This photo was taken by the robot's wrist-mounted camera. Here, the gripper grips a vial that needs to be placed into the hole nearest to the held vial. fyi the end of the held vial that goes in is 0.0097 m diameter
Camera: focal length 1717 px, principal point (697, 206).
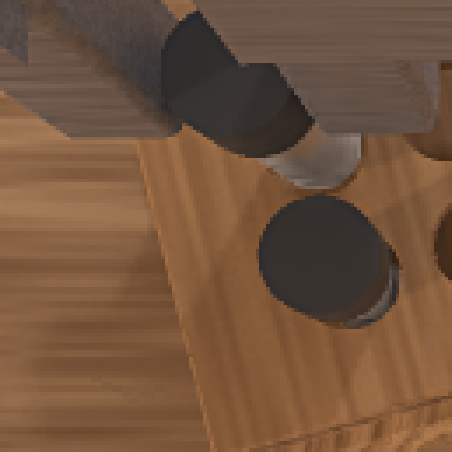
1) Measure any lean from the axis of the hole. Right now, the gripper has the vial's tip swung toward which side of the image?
Right
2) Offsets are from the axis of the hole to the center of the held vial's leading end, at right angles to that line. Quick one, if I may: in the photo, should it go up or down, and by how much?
Up, 1 mm
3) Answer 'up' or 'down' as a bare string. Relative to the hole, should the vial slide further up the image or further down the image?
up
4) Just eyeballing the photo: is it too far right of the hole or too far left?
It's too far right.
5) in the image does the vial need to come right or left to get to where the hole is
left
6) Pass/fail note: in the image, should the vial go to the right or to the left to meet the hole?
To the left
